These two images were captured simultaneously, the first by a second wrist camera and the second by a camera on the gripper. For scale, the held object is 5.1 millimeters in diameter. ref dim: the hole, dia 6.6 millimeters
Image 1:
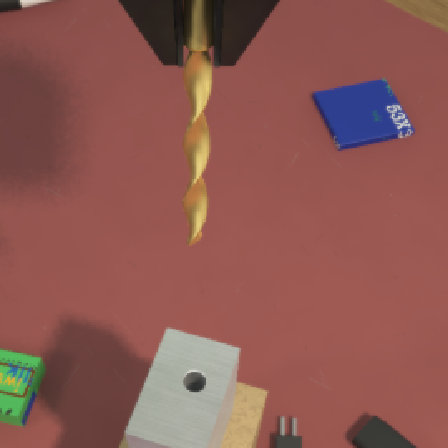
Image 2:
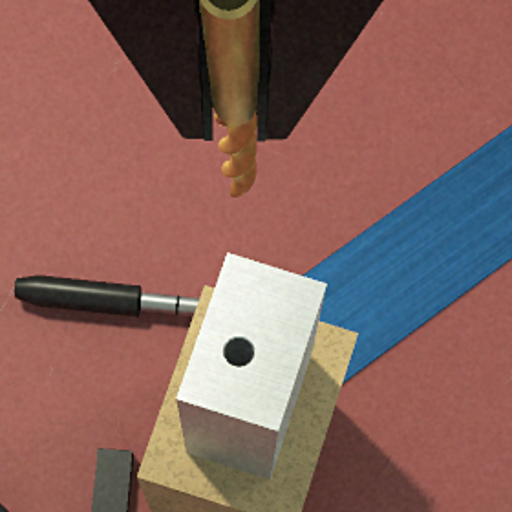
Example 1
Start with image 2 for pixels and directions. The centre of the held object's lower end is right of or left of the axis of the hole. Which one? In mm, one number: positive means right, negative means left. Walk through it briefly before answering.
Bottom at (239, 181), hole at (238, 351)
Gap along the axis ≈ 71.4 mm
Pushed straight in, it lands at (238, 348)
Its miss has a component of 0.9 px left
Scale that way ≈ 4.53 px/mm
Offset = 0.9 / 4.53 = 0.2 mm
Answer: -0.2
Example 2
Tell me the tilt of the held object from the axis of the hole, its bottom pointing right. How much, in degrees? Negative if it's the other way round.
1
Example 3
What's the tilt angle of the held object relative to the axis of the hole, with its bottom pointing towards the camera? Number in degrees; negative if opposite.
-17
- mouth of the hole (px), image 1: (194, 381)
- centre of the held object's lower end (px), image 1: (194, 238)
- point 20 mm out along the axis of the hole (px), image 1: (194, 350)
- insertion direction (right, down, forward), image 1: [-0.02, 0.48, 0.88]
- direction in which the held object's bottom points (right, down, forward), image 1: [-0.04, 0.71, 0.70]
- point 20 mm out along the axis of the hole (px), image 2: (239, 316)
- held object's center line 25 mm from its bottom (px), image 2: (237, 136)
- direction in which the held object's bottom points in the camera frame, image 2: [-0.01, -0.11, 0.99]
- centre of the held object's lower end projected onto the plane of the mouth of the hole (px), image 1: (195, 383)
